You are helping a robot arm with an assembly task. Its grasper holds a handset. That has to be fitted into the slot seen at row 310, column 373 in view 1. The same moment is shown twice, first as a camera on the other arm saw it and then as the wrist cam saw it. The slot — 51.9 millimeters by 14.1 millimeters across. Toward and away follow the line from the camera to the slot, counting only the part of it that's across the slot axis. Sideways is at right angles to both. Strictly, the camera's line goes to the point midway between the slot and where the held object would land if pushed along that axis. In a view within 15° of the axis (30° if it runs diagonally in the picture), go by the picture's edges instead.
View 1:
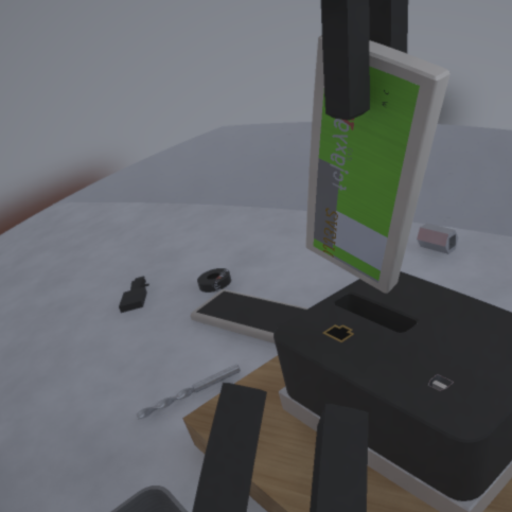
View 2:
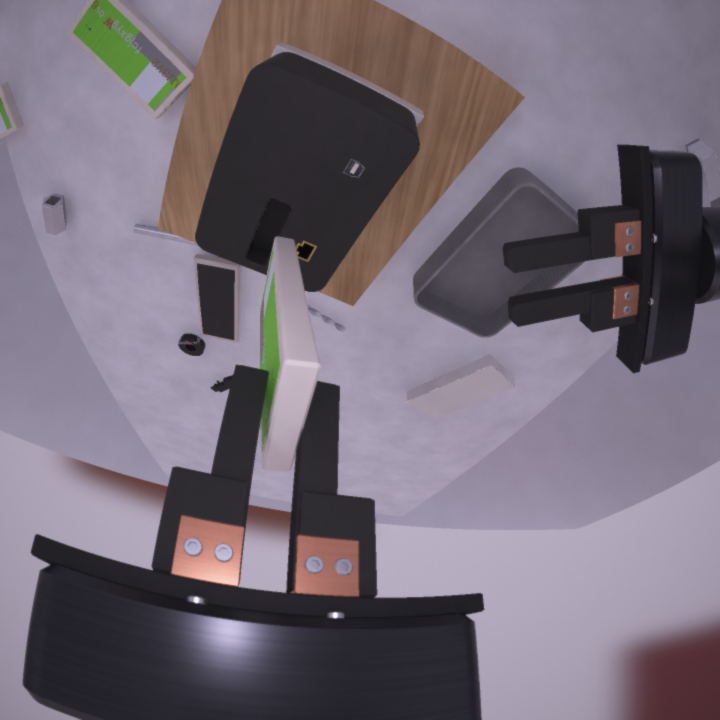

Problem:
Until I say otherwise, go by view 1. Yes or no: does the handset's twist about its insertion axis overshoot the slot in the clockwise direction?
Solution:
No
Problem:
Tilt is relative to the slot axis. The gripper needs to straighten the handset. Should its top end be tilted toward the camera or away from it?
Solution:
away
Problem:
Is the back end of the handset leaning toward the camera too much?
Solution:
Yes
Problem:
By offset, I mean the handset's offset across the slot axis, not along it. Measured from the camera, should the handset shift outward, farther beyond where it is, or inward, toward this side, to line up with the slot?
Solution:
Outward
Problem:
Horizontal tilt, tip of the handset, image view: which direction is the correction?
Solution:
Right
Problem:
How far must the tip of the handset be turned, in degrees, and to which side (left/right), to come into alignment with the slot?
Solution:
10 degrees, right
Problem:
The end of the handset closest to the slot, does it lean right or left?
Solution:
It leans left.
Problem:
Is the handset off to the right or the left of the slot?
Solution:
It's off to the left.
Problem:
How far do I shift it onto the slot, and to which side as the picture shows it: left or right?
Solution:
9 mm to the right
